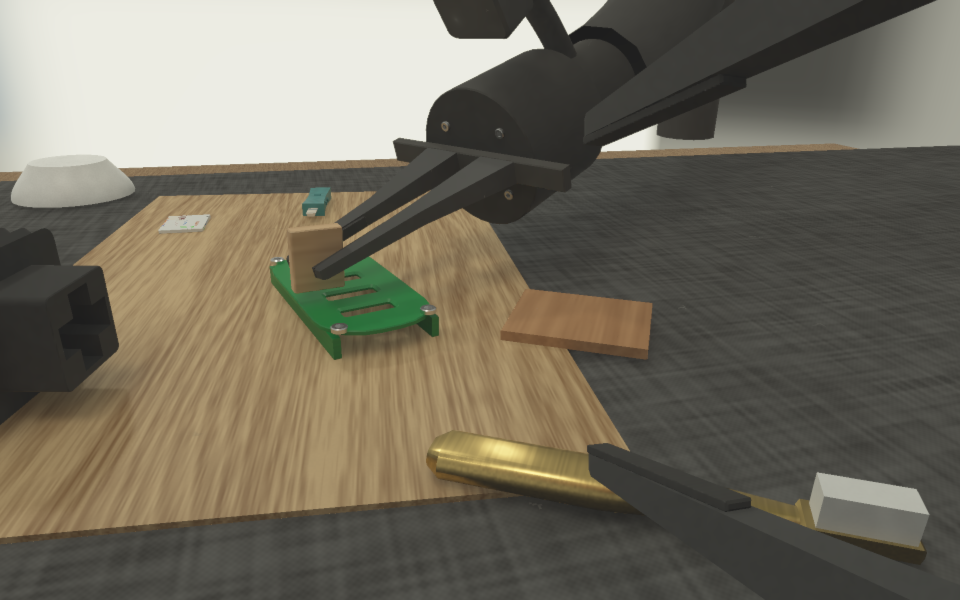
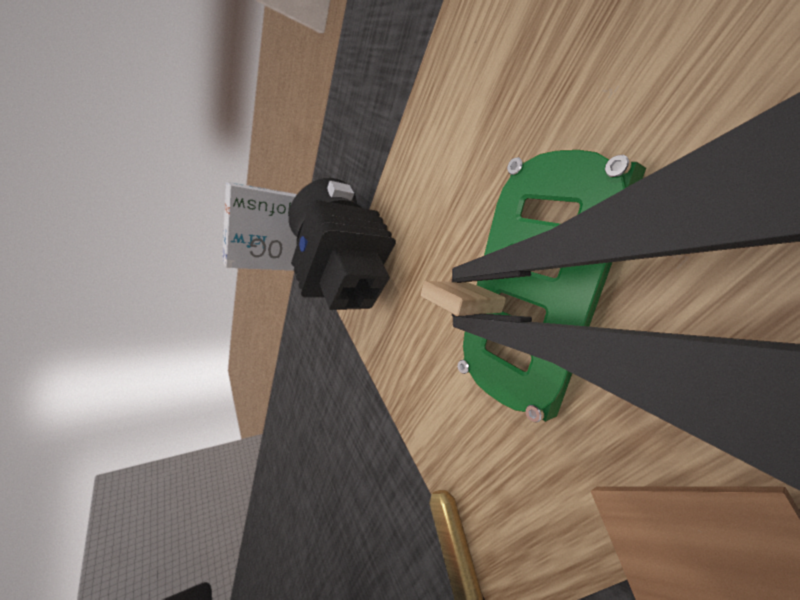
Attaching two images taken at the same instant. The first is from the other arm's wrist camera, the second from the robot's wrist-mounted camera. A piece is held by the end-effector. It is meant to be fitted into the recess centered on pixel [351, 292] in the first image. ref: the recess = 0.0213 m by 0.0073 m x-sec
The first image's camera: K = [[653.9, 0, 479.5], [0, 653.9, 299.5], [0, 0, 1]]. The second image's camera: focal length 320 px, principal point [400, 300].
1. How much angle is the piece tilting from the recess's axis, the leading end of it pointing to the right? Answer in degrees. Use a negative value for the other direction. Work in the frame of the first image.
-1.1
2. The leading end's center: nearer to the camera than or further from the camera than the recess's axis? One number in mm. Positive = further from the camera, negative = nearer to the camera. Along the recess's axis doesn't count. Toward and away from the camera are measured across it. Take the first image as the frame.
-3
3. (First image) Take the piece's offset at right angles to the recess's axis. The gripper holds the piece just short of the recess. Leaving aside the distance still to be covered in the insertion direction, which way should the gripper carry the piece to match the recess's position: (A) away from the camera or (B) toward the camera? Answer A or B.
A
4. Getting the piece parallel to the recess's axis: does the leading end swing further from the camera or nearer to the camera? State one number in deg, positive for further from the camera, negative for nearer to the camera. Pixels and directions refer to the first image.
0.4
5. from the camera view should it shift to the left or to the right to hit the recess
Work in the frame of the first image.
to the right
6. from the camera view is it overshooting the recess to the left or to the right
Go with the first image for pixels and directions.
to the left
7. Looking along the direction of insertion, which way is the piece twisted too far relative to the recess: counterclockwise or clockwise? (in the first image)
clockwise
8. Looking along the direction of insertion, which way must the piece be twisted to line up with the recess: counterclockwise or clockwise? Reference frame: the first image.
counterclockwise
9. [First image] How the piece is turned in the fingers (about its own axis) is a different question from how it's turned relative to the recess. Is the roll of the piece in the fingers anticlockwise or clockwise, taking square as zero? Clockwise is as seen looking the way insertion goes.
Clockwise
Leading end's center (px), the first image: [318, 287]
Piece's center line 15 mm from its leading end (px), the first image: [316, 252]
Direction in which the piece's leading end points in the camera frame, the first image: [-0.03, 0.93, 0.37]
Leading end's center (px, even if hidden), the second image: [483, 296]
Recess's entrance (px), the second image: [517, 308]
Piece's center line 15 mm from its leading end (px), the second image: [458, 297]
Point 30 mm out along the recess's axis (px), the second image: [463, 311]
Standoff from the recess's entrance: 4 mm
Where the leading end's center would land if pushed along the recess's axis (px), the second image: [490, 296]
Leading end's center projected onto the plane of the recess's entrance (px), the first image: [319, 297]
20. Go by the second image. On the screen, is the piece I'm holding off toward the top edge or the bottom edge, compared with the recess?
top
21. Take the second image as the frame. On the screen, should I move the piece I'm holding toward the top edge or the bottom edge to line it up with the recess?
bottom
